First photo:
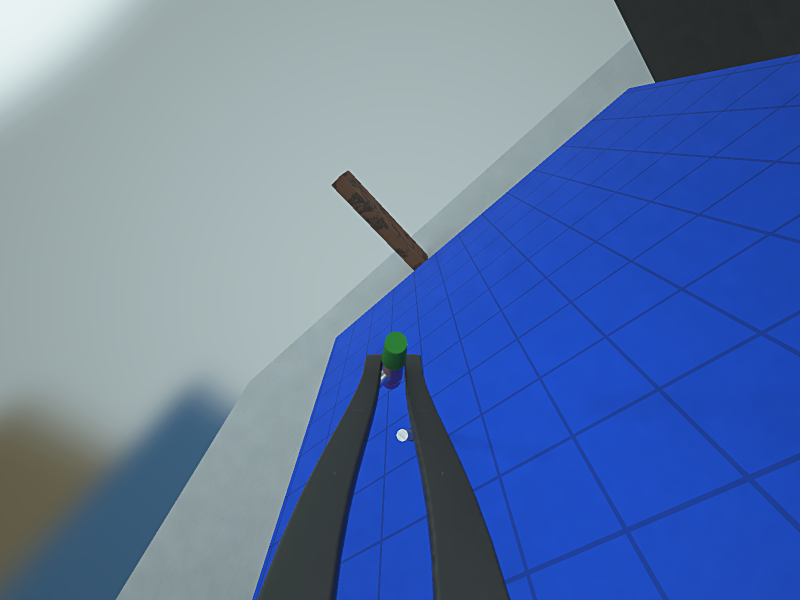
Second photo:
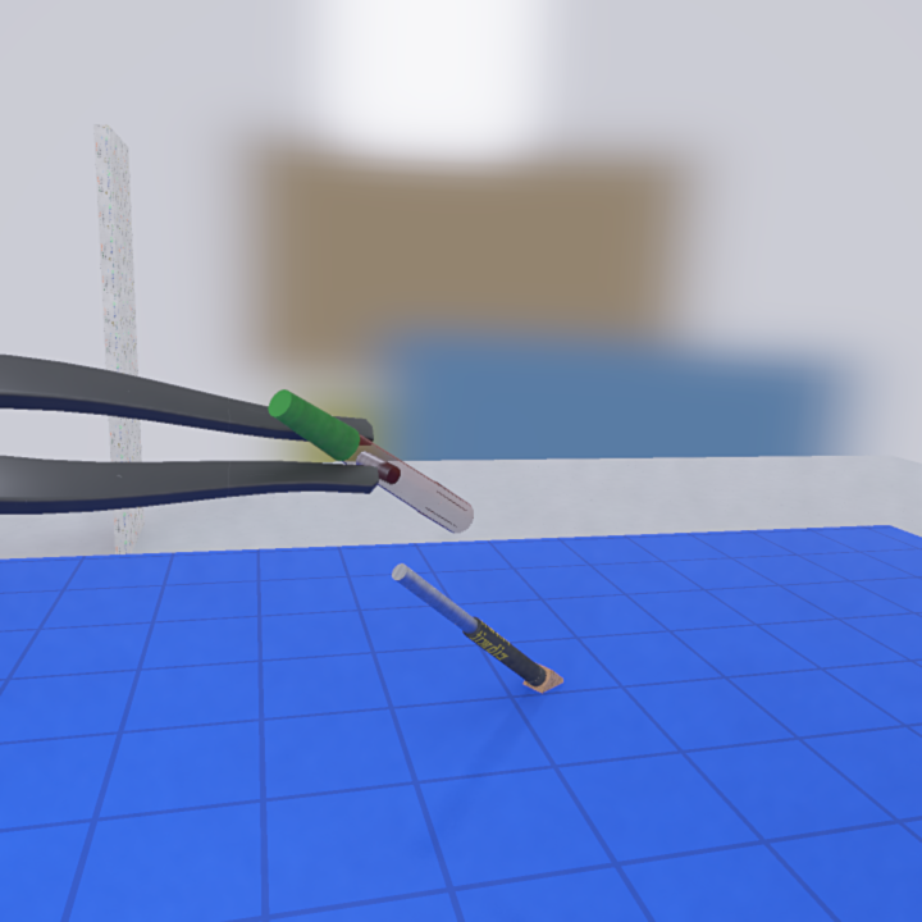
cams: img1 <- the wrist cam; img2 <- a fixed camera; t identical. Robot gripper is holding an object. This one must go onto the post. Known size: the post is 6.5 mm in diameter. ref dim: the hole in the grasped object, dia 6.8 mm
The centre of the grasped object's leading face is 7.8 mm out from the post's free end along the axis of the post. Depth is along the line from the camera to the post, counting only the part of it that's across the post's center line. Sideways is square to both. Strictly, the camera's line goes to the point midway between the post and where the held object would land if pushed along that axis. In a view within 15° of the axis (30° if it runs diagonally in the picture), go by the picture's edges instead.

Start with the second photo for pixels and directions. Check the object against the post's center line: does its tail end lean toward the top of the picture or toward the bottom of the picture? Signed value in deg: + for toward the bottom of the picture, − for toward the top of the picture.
7

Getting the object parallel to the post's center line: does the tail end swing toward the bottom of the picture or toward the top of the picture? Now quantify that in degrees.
up, 7°

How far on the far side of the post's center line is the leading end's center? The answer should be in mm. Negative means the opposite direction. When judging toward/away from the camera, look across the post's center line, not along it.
-13.7

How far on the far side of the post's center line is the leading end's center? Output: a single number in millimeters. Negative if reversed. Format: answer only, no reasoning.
-13.7

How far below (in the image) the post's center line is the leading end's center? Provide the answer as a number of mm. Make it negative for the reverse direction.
-28.0

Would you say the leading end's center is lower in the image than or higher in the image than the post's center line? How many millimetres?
higher, 28.0 mm

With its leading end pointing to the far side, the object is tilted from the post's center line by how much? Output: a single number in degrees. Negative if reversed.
8

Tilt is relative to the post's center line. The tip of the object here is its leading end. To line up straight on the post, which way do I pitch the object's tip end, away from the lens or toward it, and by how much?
Toward the lens, 8°
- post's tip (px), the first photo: (402, 435)
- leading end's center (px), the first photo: (391, 379)
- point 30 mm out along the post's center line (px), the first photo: (393, 435)
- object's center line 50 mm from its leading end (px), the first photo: (393, 363)
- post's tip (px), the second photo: (399, 571)
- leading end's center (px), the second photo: (459, 517)
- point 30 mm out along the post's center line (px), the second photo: (347, 532)
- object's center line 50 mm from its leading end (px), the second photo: (373, 462)
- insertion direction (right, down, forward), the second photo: [0.52, 0.53, 0.67]
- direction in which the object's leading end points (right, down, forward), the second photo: [0.50, 0.38, 0.78]
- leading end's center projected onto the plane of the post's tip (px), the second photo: (471, 528)
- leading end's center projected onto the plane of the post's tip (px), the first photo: (393, 381)

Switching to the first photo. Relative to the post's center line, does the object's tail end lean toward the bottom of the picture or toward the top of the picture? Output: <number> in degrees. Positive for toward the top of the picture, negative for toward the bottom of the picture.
-1

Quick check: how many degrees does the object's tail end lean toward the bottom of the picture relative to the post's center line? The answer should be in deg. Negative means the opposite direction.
1

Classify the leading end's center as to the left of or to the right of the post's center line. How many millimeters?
left, 5.4 mm

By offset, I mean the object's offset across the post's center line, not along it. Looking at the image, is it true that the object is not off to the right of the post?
Yes
